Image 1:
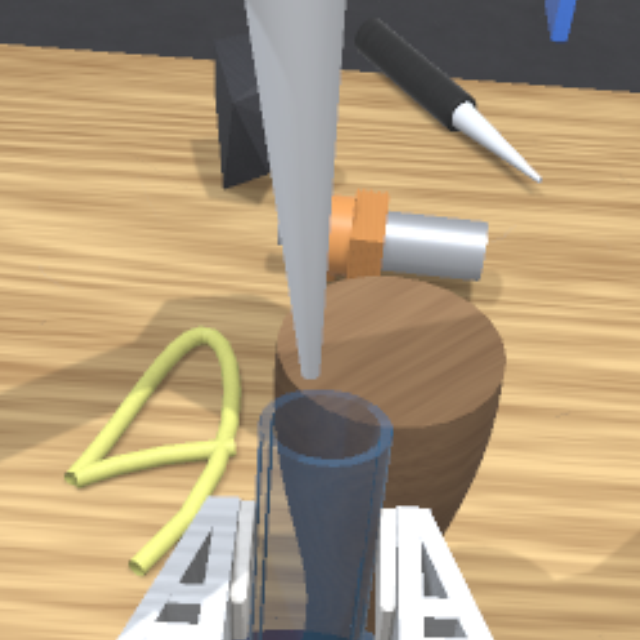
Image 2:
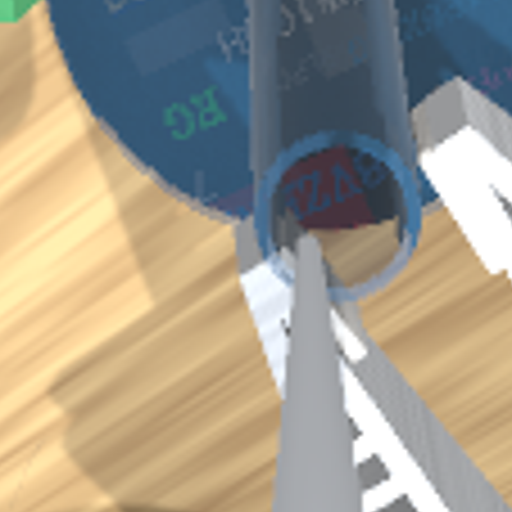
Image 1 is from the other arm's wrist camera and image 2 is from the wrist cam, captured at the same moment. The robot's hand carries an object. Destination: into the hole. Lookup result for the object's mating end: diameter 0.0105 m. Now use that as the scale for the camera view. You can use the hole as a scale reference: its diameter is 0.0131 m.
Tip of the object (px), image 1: x=310, y=373
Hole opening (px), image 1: x=326, y=426
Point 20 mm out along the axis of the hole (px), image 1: x=341, y=266
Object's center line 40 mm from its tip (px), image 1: x=296, y=12
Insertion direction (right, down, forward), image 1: [-0.07, 0.72, 0.69]
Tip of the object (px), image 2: x=308, y=245
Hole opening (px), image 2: x=338, y=219
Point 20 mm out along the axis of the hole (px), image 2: x=346, y=327
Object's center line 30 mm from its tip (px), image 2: x=316, y=471
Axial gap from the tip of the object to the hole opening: 6 mm
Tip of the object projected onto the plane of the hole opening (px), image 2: x=306, y=216
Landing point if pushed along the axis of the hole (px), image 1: x=307, y=415
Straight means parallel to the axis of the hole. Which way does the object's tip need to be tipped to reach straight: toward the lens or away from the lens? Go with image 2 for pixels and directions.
Away from the lens, by 9.6°.
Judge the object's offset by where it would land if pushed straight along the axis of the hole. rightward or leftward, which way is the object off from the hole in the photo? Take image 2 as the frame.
leftward
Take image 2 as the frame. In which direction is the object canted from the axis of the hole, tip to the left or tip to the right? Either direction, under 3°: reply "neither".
neither
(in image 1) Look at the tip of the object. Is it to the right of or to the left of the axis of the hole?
Left
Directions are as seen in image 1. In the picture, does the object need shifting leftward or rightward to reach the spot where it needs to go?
It needs shifting rightward.
